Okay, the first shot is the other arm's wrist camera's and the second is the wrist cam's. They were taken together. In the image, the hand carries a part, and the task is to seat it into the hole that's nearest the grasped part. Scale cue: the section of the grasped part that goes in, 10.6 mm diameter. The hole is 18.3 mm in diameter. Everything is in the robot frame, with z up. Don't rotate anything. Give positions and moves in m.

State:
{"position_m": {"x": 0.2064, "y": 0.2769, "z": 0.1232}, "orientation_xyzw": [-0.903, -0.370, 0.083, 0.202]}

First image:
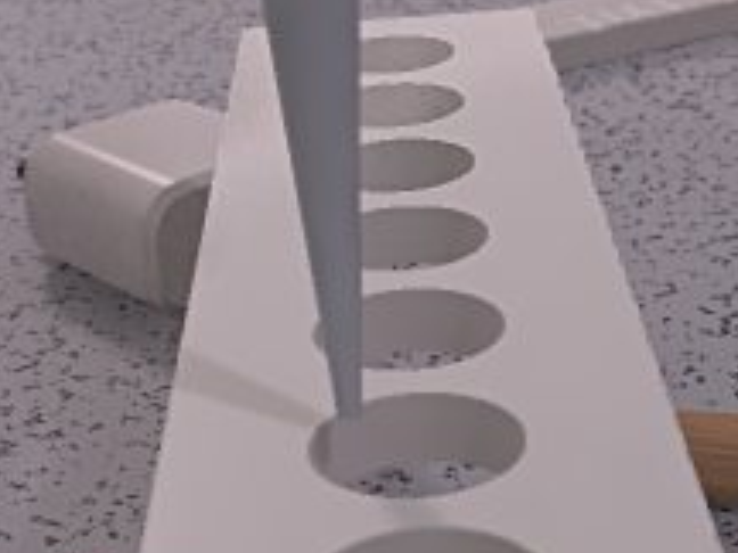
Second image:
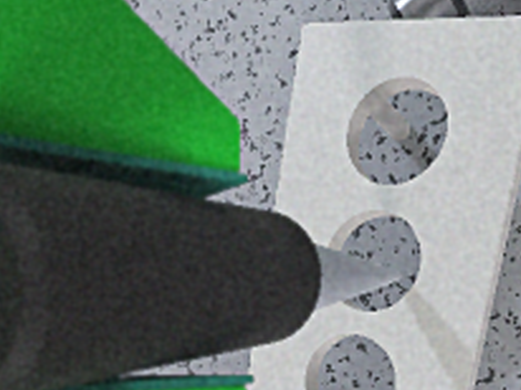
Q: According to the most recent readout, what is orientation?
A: [-0.903, -0.370, 0.083, 0.202]
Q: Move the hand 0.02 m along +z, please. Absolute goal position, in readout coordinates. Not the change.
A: {"x": 0.2064, "y": 0.2769, "z": 0.1432}
